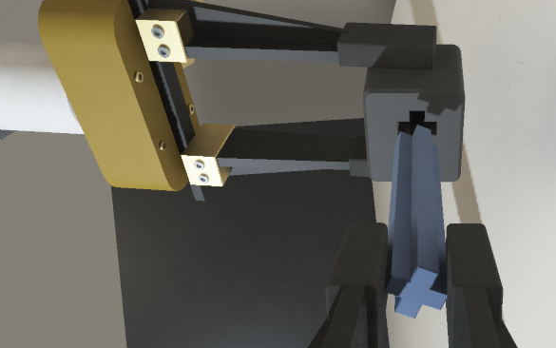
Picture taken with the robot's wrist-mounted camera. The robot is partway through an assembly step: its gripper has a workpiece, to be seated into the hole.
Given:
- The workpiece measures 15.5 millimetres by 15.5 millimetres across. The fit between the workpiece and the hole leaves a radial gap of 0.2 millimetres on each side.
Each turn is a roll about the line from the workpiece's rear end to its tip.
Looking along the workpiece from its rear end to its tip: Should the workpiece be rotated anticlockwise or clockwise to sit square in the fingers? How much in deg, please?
anticlockwise, 22 degrees
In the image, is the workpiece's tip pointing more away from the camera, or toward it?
away
